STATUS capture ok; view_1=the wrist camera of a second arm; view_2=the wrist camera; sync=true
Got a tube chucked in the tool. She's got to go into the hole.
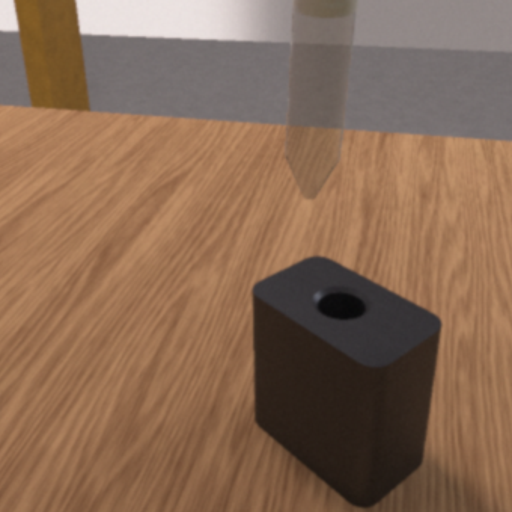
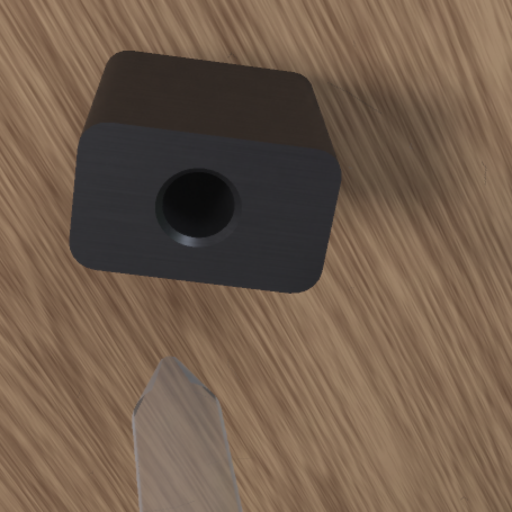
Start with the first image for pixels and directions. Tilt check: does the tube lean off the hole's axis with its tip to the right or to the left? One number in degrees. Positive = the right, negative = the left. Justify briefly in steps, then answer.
Tip at (309, 195)
50 mm back along its center line: (322, 29)
If it were straight, that would be at (313, 20)
The difference has a component of 9.9 px to the right
At about 3.99 px/mm, that's 9.9 / 3.99 = 2.5 mm
Its tail end leans asin(2.5 / 50) = 3° that way, so its tip points to the left
So: -3
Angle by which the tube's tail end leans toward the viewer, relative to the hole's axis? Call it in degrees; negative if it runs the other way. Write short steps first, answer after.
If it were straight, the tube would be seen about 64° from end-on
It's seen about 55° from end-on
Its tail end leans 64 - 55 = 9° toward the viewer, so its tip points away from the viewer
So: 9
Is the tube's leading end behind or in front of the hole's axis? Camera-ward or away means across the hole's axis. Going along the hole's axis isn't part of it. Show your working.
The first image: tip at (309, 195), hole at (341, 302)
The second image: tip at (169, 364), hole at (198, 208)
Let g be the gap along the axis, d the offset away from the first image's camera, and s the offset to the right in the first image
s ≈ -11.2 mm
In the first image it looks 29.8 mm out along the axis: 0.82 g + 0.57 d + 0.02 s = 29.8
In the second image it looks 28.7 mm out along the axis: 0.42 g - 0.74 d - 0.53 s = 28.7
Solving: g = 41.6 mm, d = -7.2 mm
So: in front
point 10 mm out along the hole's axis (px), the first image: (343, 276)
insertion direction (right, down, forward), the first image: [0.02, 0.89, 0.45]
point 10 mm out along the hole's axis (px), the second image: (198, 228)
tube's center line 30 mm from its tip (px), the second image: (187, 489)
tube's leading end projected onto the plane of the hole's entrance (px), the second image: (175, 258)
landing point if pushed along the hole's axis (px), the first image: (306, 313)
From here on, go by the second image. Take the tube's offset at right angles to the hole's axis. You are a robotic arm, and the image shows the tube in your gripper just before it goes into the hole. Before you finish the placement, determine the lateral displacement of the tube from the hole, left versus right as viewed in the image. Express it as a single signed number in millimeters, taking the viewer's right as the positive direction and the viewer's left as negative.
-4.5 mm
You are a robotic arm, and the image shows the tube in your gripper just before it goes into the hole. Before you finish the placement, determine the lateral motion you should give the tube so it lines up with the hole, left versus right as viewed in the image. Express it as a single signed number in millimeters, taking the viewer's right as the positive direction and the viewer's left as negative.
+4.5 mm
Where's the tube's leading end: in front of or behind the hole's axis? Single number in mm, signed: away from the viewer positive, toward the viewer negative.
12.6
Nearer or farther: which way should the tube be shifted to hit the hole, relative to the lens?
Nearer
